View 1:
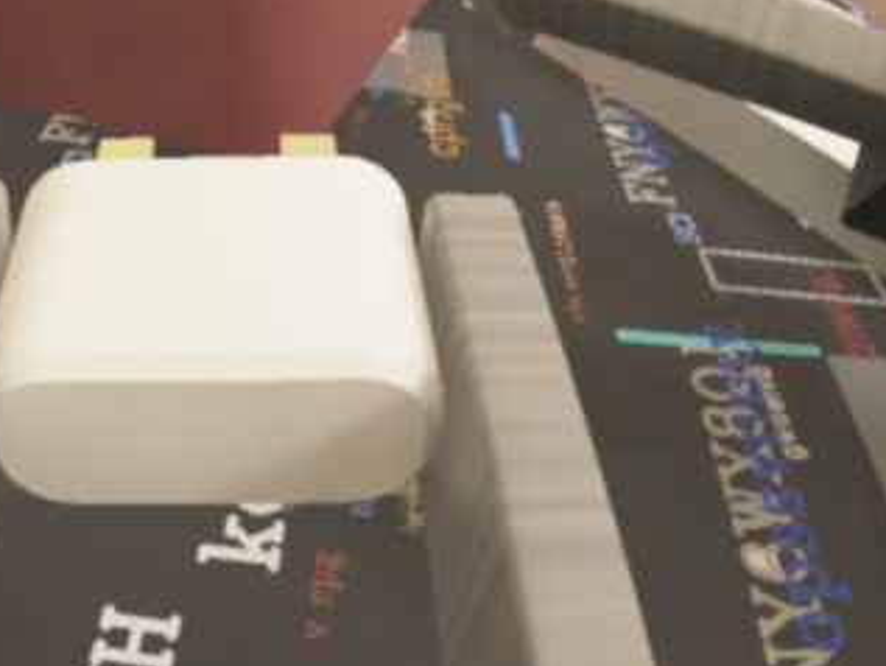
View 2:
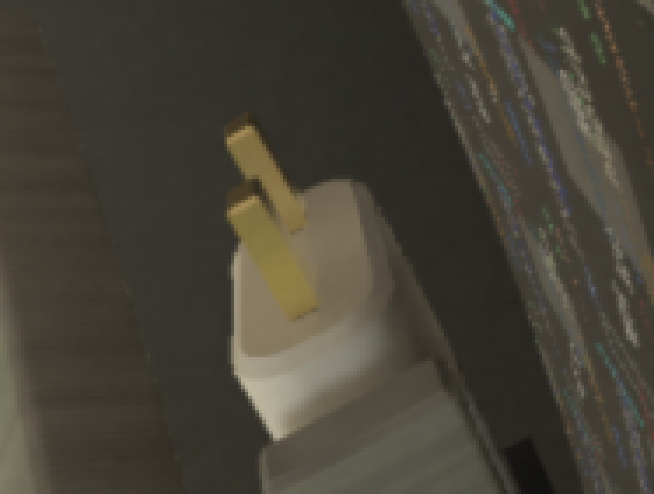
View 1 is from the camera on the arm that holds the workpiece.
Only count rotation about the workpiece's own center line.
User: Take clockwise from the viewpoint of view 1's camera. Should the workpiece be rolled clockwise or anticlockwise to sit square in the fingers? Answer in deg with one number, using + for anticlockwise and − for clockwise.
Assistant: -4
